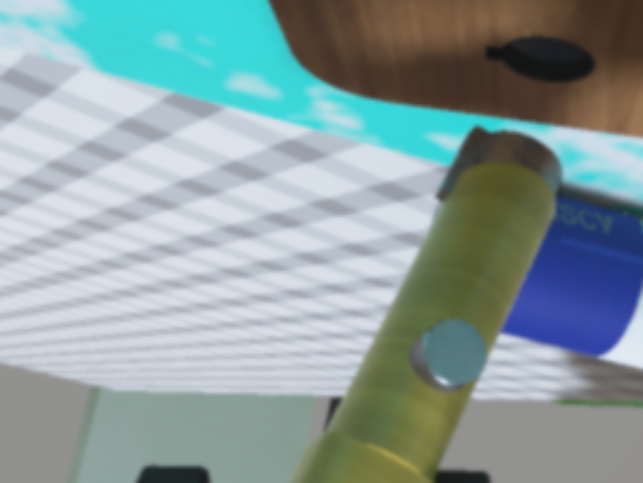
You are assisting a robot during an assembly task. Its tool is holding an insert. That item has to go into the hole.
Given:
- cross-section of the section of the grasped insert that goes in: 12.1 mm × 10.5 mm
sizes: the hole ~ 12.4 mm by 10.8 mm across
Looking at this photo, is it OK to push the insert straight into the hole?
Not yet. Swing the insert's tail end 14 degrees right and 11 degrees away from the camera, pivoting on its leading end. Roll it 21 degrees counterclockwise, as seen from its tail end. Shift the insert 0.9 mm right and 2.3 mm toward the camera. Then push it straight in.
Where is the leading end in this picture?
[522, 158]
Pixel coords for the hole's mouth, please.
[547, 60]
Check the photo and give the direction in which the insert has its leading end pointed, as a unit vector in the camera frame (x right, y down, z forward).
[0.42, -0.83, 0.37]
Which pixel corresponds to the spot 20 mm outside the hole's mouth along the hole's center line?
[518, 223]
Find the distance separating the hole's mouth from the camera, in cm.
11.9 cm
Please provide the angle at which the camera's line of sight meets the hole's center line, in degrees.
63 degrees
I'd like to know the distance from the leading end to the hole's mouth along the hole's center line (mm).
11.4 mm
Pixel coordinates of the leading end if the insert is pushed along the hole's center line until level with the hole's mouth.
[538, 68]
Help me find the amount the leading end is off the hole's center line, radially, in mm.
2.5 mm
